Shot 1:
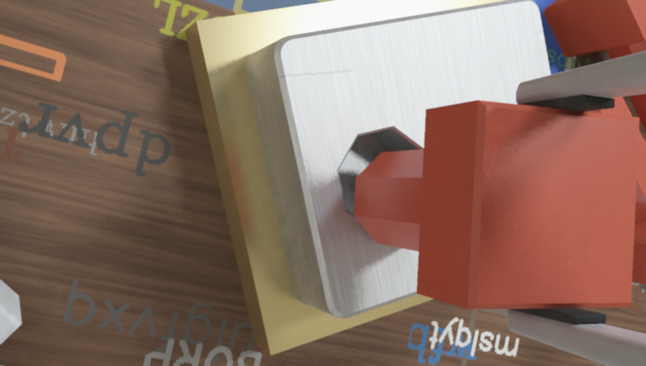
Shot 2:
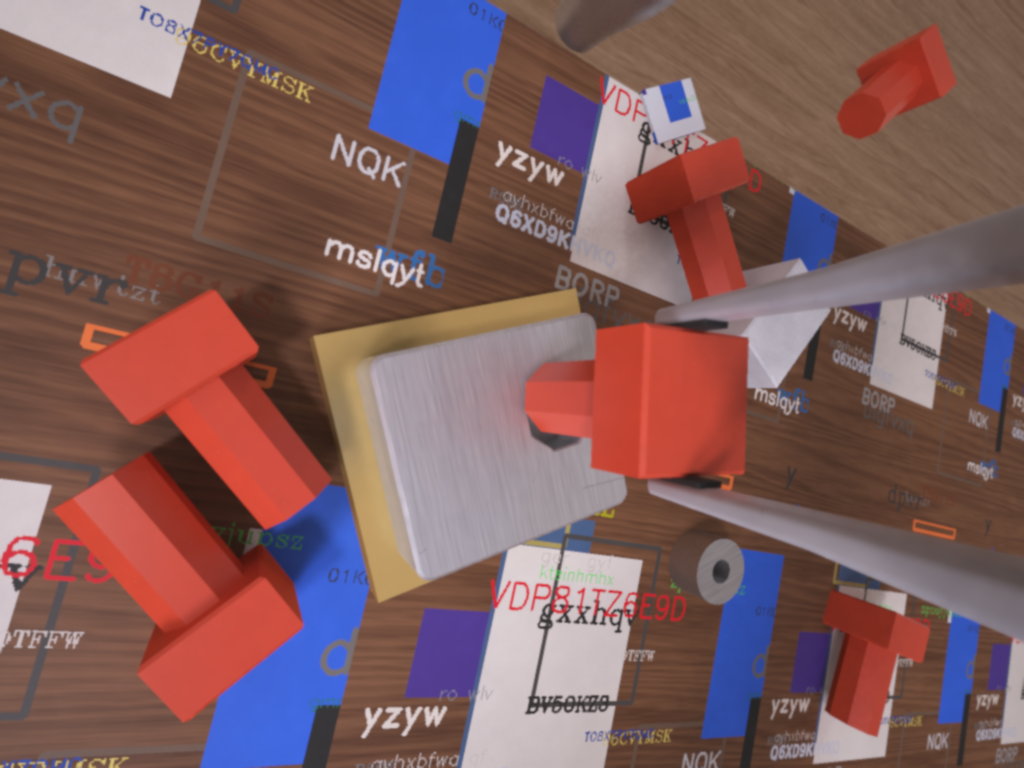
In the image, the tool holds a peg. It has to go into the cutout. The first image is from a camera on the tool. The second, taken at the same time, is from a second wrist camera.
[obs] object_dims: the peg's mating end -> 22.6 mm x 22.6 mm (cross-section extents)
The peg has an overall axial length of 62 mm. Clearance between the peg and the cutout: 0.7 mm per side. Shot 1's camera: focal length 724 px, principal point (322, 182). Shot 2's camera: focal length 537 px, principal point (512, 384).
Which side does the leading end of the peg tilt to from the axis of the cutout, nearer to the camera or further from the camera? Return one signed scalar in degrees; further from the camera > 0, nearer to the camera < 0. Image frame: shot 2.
-2

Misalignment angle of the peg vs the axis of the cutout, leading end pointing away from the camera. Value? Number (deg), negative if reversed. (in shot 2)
-2

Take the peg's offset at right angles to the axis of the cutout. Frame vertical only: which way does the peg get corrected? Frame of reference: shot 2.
Toward the bottom

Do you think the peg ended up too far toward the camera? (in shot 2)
Yes

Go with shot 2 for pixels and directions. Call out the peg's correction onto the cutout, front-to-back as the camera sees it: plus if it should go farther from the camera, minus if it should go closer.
+3.0 mm

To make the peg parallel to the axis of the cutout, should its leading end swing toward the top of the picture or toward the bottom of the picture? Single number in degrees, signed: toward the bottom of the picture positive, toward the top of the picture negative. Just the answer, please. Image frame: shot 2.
0
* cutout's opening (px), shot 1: (385, 179)
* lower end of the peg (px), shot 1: (396, 198)
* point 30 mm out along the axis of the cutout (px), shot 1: (453, 179)
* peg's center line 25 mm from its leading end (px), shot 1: (448, 201)
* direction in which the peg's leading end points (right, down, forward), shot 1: [-0.36, -0.01, 0.93]
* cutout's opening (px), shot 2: (560, 412)
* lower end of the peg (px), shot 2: (554, 397)
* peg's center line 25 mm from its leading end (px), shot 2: (601, 399)
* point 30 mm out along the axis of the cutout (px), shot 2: (614, 417)
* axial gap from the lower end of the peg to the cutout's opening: 0.6 mm
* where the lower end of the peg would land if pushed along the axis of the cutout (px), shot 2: (553, 397)
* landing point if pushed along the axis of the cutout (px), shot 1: (394, 198)

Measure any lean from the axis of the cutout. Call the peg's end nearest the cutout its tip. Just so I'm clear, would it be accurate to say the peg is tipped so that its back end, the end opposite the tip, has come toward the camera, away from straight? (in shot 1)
Yes

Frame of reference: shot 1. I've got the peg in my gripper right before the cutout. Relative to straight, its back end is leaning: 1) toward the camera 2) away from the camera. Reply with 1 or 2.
1
